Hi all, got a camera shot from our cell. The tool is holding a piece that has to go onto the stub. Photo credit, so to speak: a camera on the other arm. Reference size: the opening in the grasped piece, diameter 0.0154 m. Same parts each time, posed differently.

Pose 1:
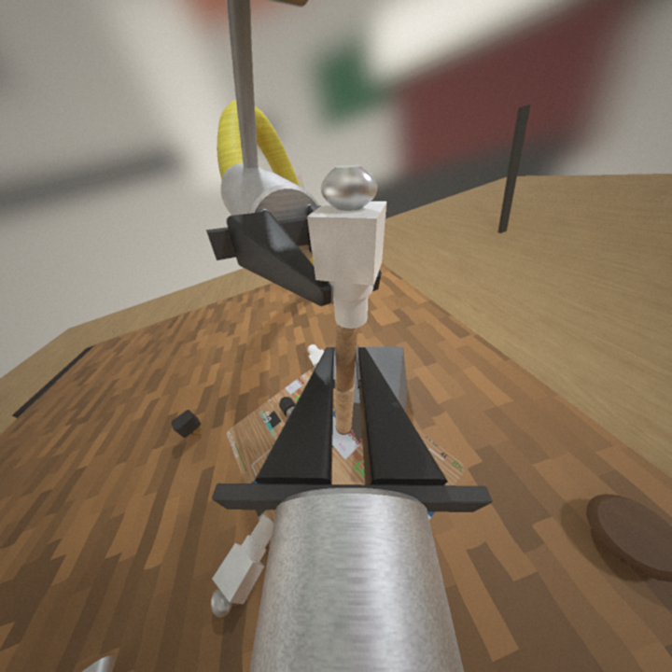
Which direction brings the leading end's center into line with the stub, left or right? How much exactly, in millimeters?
left, 2.7 mm

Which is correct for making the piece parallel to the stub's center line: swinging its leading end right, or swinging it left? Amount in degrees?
left, 3 degrees
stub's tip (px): (346, 323)

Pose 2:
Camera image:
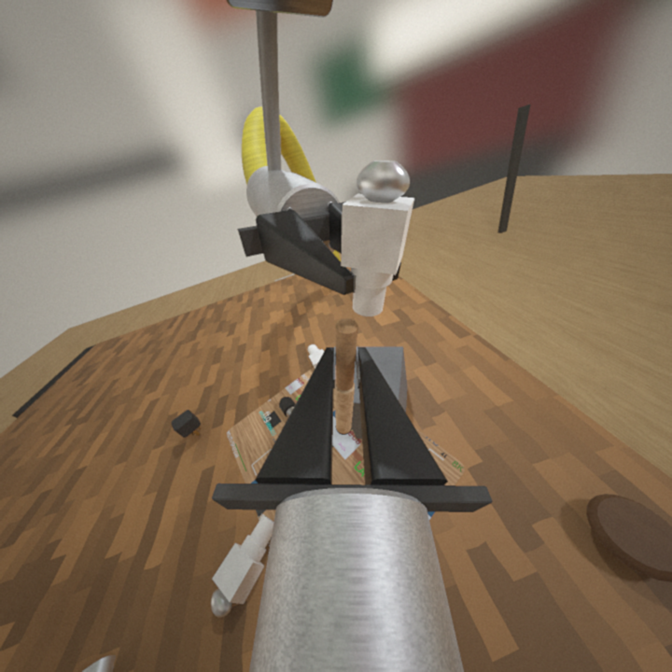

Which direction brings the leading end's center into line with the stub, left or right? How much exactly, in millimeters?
left, 12.4 mm

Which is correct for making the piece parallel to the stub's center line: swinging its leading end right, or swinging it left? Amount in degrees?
right, 1 degree
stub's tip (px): (346, 323)

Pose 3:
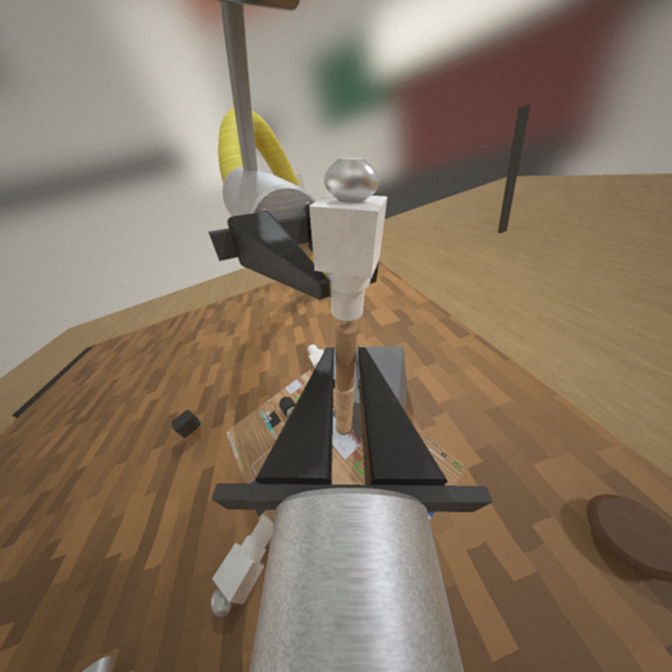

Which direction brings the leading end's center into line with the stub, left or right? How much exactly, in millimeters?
0.0 mm

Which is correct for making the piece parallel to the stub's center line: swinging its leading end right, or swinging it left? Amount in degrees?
0 degrees
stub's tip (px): (346, 323)

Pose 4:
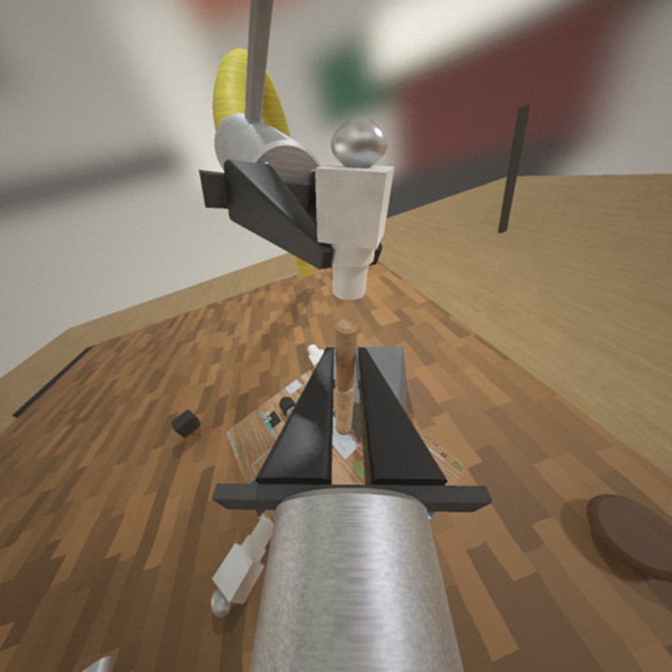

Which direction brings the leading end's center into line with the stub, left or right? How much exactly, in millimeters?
left, 0.7 mm

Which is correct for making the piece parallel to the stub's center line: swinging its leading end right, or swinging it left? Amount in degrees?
right, 2 degrees
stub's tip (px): (346, 323)

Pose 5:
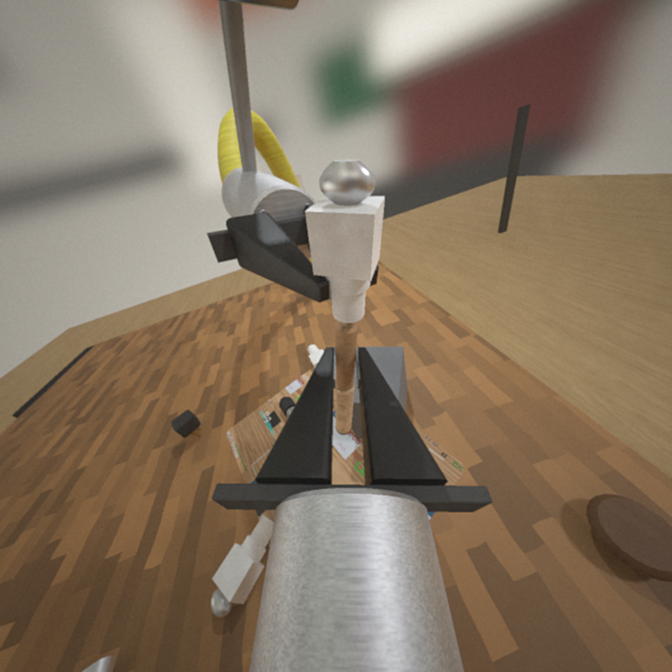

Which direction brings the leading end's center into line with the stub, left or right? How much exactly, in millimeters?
left, 0.9 mm

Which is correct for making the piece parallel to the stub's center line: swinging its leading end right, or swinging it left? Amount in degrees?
left, 2 degrees
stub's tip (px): (346, 323)

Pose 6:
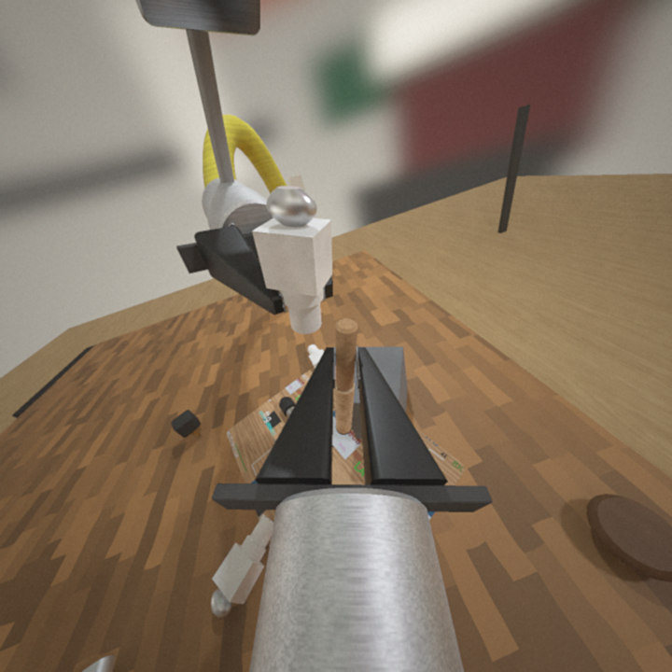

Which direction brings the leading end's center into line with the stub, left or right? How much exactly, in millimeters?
right, 25.5 mm

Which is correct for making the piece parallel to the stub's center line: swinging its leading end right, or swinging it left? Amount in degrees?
0 degrees
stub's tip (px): (346, 323)
